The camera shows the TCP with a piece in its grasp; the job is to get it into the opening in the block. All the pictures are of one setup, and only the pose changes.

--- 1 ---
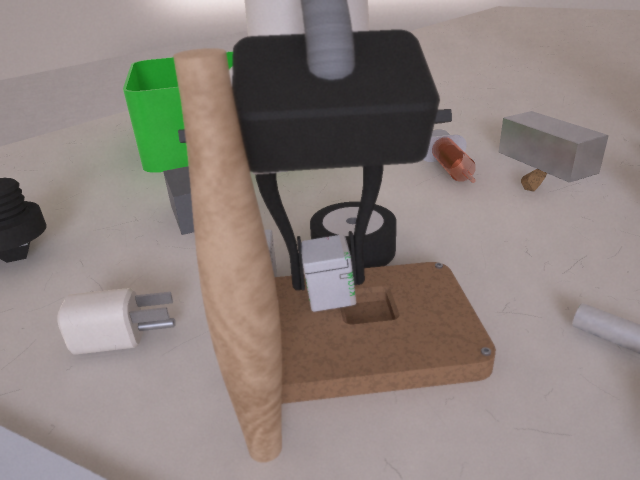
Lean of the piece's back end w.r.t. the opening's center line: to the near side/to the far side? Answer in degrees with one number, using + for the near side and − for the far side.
0
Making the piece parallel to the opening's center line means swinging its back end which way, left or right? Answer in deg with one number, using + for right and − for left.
+5
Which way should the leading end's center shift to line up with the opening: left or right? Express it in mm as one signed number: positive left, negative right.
-18.0
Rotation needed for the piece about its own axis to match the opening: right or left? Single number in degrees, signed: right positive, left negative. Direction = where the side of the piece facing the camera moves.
+1
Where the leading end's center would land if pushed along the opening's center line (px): (332, 297)
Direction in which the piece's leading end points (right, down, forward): [0.13, 0.85, 0.50]

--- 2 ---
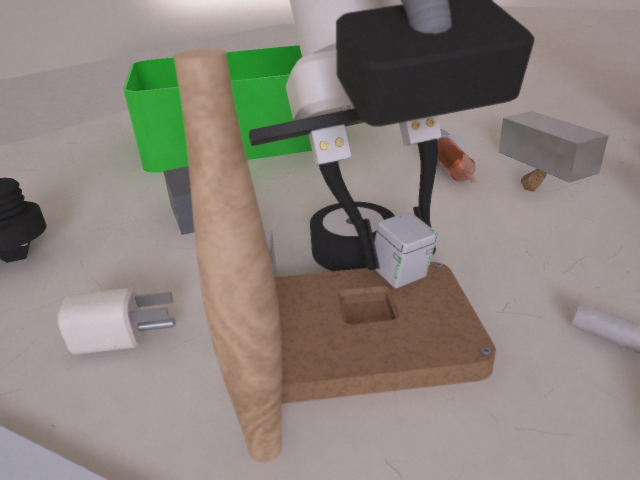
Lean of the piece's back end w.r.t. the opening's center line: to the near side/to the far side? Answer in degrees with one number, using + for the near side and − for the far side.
+5
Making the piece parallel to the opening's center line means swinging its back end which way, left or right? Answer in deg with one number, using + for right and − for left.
-9
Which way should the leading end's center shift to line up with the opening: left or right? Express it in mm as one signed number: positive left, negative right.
+15.4
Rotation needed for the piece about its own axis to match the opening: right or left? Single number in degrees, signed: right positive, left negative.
-27
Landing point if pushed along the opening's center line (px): (397, 274)
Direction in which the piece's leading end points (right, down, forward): [-0.09, 0.80, 0.60]

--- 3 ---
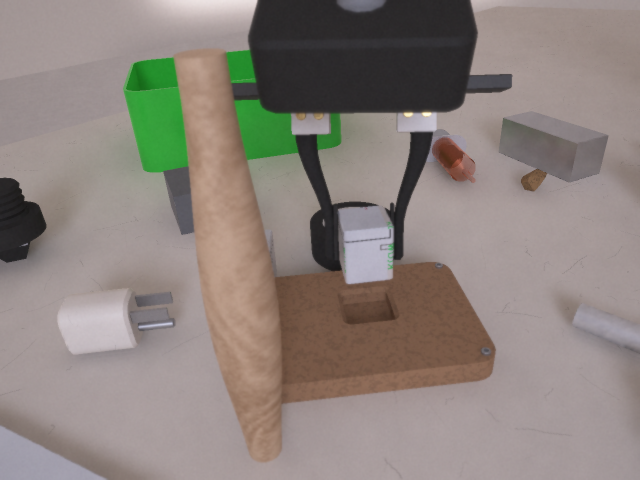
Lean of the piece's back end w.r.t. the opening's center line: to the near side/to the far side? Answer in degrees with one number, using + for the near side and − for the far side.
0
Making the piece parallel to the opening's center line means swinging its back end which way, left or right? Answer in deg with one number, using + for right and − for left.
+1
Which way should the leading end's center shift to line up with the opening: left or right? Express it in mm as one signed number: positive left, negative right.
-0.9
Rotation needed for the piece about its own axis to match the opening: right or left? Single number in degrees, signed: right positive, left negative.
-1
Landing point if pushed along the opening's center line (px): (365, 300)
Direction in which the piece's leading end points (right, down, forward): [0.06, 0.86, 0.50]

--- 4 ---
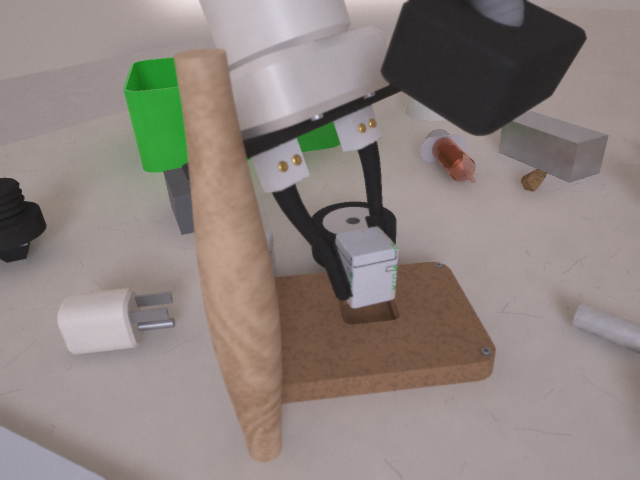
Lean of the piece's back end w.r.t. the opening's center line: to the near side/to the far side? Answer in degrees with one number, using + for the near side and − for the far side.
0
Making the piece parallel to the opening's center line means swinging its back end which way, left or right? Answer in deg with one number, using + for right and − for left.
-2
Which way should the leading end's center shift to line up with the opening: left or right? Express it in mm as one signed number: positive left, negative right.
-1.4
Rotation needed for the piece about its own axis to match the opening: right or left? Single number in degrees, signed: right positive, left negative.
-14
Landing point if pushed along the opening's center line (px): (364, 307)
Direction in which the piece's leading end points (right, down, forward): [0.01, 0.87, 0.50]

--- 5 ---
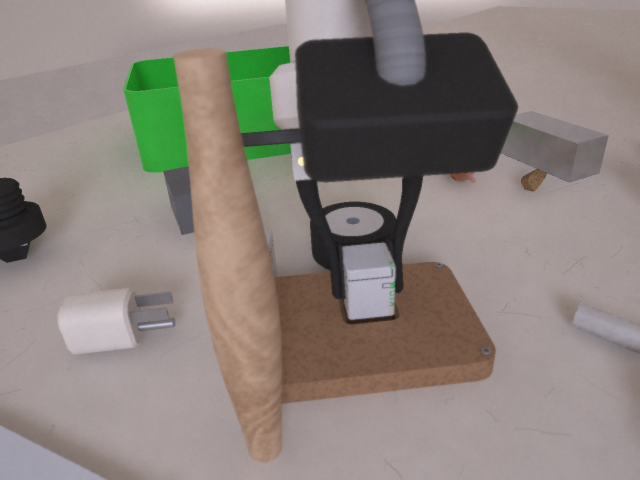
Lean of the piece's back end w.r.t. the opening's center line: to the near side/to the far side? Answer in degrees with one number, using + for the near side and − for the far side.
0
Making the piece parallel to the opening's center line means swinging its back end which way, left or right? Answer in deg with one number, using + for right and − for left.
0
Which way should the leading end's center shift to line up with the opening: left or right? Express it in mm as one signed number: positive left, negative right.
0.0
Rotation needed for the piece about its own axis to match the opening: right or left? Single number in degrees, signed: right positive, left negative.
0
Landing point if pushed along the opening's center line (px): (367, 304)
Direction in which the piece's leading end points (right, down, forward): [0.05, 0.86, 0.50]

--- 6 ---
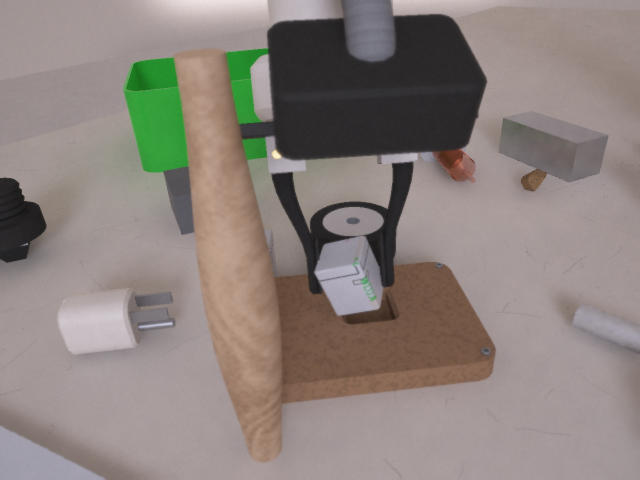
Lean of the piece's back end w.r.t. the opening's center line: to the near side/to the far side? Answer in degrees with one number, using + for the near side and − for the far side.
+3
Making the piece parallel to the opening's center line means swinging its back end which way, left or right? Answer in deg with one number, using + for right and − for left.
+20
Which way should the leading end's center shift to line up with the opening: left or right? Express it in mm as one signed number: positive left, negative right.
-3.1
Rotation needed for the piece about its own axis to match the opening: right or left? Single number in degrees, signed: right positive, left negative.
+19
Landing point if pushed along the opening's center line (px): (361, 304)
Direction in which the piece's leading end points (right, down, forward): [0.39, 0.78, 0.48]

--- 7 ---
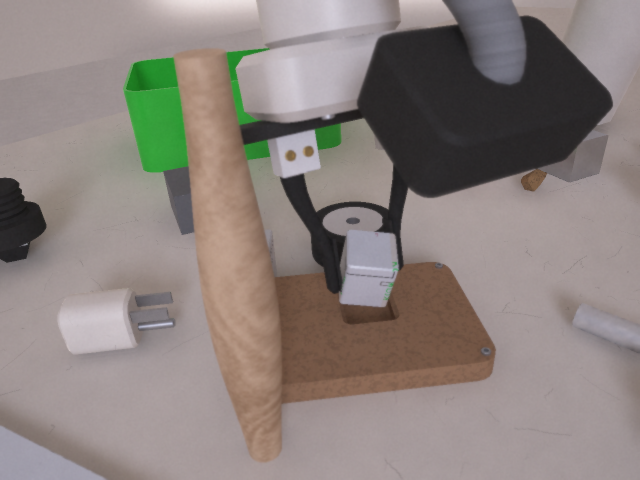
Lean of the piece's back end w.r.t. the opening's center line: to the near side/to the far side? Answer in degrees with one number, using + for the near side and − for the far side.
+17
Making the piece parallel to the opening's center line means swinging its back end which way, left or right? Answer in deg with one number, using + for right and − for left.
-10
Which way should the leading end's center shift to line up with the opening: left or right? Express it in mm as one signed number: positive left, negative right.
-2.7
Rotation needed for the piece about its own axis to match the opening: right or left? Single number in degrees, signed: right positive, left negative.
+7
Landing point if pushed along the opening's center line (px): (362, 305)
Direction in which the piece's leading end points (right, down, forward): [-0.11, 0.67, 0.74]
